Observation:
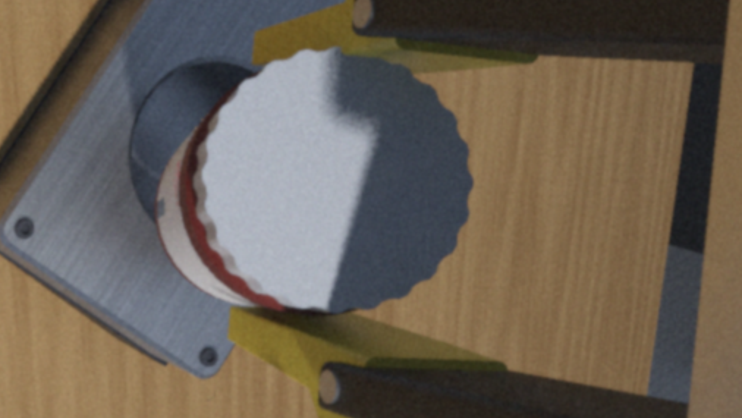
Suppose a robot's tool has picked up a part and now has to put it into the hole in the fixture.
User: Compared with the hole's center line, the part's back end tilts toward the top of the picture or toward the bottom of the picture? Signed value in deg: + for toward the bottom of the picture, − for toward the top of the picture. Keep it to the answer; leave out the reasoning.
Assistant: -6

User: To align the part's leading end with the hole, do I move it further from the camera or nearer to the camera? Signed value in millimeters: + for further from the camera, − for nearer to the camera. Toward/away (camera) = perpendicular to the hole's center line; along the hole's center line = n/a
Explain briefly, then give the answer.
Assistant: Leading end at [246, 211], hole at [219, 153]
Gap along the axis ≈ 17.2 mm
Pushed straight in, it lands at [211, 205]
Its miss has a component of 1.8 px nearer to the camera
Scale that way ≈ 3.8 px/mm
Offset = 1.8 / 3.8 = 0.5 mm
Final answer: 0.5

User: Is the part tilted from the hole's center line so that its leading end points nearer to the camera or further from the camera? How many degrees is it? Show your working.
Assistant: Leading end at [246, 211]
50 mm back along its center line: [291, 194]
If it were straight, that would be at [383, 233]
The difference has a component of 85.0 px nearer to the camera
At about 4.91 px/mm, that's 85.0 / 4.91 = 17.3 mm
Its back end leans asin(17.3 / 50) = 20° that way, so its leading end points further from the camera
Final answer: Further, 20°
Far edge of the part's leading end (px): [330, 217]
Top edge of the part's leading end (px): [254, 129]
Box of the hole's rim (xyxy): [134, 61, 300, 244]
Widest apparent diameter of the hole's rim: 183 px
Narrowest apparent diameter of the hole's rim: 165 px
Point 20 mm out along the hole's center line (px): [261, 156]
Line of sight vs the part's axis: 10°
